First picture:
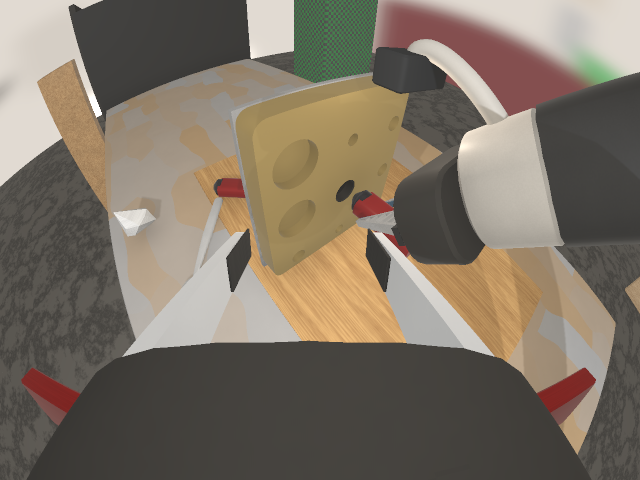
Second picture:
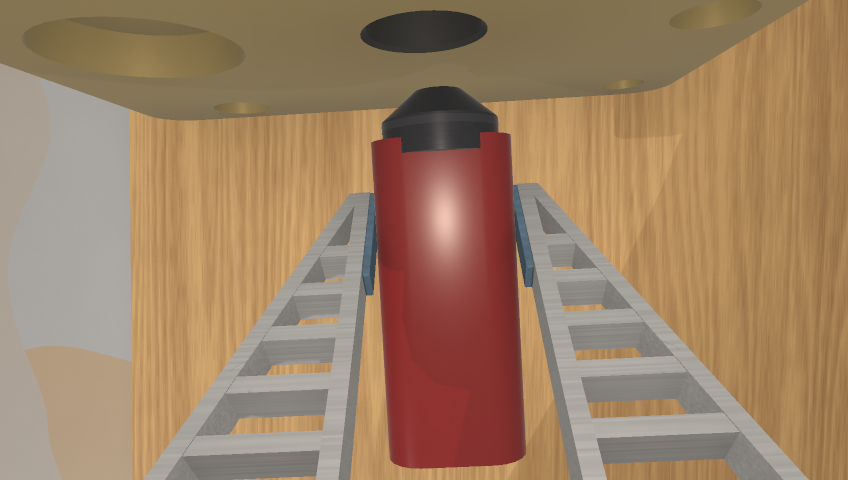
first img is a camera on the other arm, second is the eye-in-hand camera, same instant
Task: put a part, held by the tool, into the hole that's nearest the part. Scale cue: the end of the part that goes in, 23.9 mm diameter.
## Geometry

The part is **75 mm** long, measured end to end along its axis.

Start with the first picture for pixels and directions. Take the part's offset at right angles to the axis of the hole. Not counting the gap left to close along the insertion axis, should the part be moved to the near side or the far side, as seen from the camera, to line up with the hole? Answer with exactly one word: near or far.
near

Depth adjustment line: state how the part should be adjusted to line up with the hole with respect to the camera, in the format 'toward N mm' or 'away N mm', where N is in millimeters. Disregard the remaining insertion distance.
toward 2 mm

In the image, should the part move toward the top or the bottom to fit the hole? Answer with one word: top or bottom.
bottom

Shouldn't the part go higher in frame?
No

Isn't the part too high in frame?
Yes
